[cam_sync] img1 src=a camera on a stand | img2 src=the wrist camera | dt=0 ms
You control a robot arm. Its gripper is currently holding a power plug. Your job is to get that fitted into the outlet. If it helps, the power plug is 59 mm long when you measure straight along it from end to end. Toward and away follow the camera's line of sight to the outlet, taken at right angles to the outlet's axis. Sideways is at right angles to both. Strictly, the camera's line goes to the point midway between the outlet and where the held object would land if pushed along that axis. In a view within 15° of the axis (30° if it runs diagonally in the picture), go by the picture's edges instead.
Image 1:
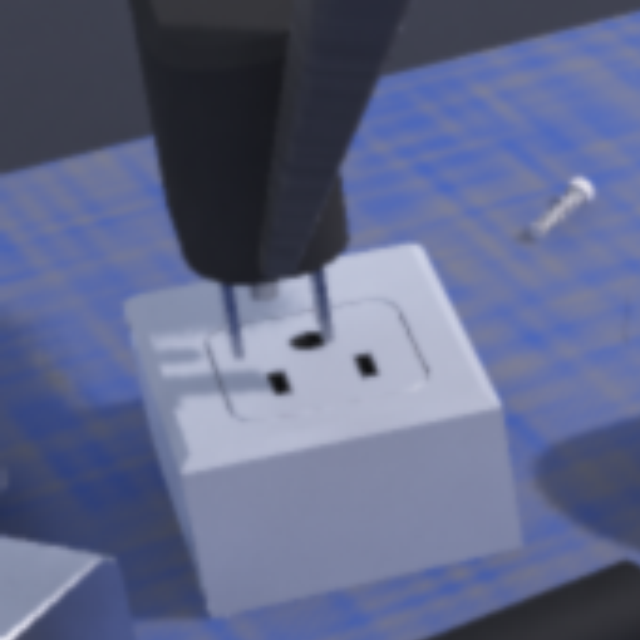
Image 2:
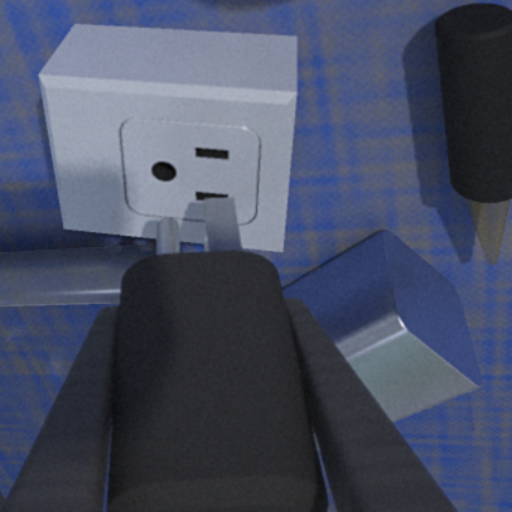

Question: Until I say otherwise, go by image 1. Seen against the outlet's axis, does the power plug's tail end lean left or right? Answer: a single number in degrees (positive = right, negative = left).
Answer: 1
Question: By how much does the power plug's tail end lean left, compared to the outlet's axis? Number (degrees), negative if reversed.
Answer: -1
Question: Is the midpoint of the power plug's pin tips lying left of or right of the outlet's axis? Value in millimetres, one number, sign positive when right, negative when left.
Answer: -5.0
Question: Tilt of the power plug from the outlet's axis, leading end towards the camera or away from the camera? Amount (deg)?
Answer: 11 deg away
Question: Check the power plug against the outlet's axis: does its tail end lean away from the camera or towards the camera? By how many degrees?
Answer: 11 deg towards
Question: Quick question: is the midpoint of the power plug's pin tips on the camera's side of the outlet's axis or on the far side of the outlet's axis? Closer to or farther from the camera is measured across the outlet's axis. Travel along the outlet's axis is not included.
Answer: camera's side
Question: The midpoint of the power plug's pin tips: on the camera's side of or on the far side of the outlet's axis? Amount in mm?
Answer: 3.1 mm to the camera's side
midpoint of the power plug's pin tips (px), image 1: (273, 317)
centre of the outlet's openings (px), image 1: (316, 358)
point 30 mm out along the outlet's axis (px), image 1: (284, 182)
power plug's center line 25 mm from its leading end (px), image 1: (252, 185)
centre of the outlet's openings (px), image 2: (189, 173)
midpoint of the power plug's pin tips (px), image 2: (194, 222)
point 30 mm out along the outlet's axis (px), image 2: (164, 279)
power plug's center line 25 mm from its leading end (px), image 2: (202, 321)
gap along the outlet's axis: 9.7 mm
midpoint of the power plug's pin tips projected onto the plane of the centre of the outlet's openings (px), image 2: (200, 192)
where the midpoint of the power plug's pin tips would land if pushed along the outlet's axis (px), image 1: (283, 373)
